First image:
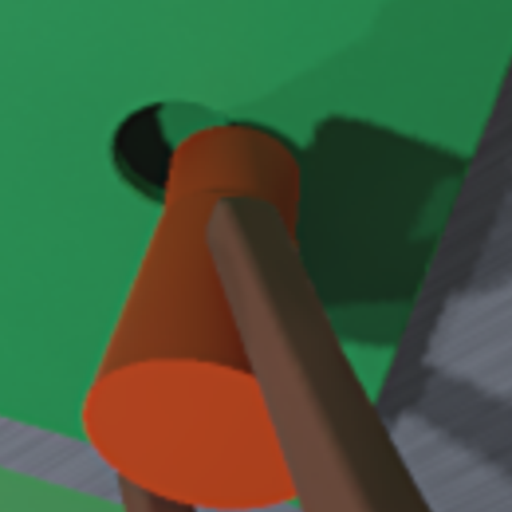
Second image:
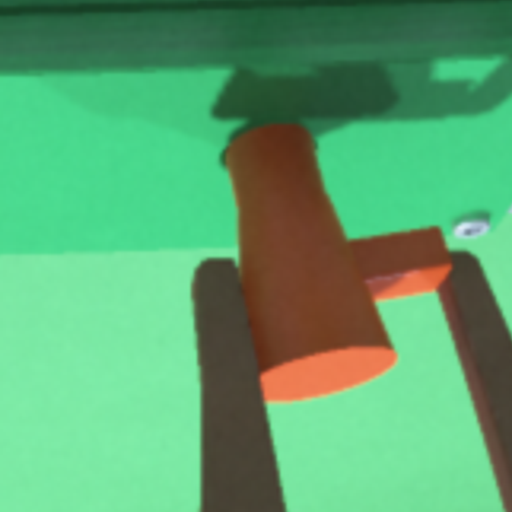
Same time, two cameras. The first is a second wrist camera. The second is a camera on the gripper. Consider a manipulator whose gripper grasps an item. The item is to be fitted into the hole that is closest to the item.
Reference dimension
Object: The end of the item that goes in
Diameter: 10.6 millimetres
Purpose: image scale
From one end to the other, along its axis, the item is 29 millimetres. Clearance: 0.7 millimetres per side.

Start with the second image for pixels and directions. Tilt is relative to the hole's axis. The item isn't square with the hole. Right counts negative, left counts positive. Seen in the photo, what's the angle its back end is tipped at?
-6°
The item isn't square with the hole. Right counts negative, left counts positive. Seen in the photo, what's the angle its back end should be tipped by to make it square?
6°
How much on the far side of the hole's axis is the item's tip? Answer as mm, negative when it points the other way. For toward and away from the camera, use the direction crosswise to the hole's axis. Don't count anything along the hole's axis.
-4
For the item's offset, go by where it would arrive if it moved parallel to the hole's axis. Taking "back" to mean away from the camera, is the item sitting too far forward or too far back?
too far forward
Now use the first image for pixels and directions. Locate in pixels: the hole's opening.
(182, 158)
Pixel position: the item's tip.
(235, 168)
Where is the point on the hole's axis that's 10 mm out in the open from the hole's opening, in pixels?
(169, 232)
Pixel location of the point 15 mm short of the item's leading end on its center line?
(218, 297)
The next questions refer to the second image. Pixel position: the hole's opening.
(269, 155)
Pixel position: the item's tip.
(268, 144)
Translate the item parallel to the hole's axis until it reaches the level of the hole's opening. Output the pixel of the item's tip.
(267, 139)
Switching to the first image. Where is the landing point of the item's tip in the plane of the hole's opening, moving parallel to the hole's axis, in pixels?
(236, 163)
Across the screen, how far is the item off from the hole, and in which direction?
4 mm to the right
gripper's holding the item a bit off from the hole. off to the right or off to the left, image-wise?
to the right
